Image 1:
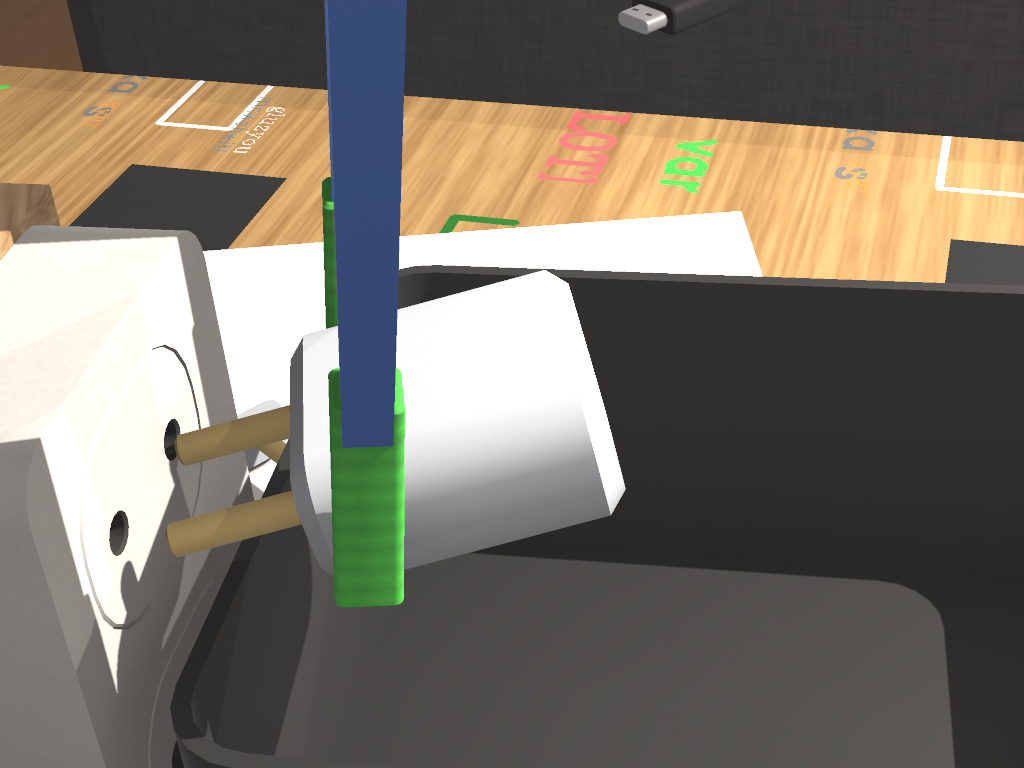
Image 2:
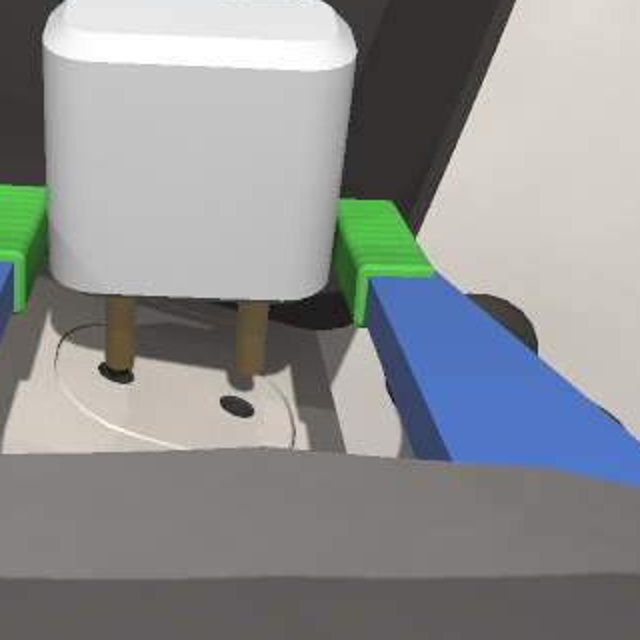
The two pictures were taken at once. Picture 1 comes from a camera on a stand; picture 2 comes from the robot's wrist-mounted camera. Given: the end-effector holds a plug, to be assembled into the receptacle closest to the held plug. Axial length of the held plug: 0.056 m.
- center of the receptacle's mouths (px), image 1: (146, 484)
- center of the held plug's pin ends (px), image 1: (174, 494)
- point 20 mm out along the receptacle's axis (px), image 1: (295, 494)
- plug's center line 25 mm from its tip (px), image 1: (360, 444)
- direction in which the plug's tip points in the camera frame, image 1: [-0.97, 0.26, 0.04]
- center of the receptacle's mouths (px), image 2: (177, 389)
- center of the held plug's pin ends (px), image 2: (183, 365)
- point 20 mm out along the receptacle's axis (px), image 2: (223, 276)
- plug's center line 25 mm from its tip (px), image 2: (190, 227)
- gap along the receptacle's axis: 3.5 mm
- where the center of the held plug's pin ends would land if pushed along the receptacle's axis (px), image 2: (176, 384)
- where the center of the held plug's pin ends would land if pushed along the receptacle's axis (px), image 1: (149, 492)
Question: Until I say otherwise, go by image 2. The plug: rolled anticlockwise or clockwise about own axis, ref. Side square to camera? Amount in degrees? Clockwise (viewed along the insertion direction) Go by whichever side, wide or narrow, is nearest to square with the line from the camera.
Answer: 0.9 deg anticlockwise
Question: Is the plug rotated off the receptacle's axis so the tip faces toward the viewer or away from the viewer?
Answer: away
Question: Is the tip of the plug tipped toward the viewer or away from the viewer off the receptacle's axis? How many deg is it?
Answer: 13.7 deg away
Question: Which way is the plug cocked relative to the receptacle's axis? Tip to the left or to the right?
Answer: right
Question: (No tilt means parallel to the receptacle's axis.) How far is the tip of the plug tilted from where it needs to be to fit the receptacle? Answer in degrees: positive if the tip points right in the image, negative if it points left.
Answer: +14.3°
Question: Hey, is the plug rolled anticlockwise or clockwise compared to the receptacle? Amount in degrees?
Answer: 0.0 deg
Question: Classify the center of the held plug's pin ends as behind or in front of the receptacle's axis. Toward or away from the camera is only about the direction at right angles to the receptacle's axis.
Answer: behind
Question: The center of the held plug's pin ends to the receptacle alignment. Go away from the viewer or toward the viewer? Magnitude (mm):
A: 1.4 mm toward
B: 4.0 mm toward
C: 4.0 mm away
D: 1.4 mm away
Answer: A
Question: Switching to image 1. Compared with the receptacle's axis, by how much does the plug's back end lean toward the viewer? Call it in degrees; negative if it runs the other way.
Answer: -6.4
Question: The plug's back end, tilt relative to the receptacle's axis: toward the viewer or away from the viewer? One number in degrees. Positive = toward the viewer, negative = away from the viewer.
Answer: -6.4
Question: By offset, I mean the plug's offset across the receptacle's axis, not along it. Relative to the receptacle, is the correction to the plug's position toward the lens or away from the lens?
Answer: Toward the lens
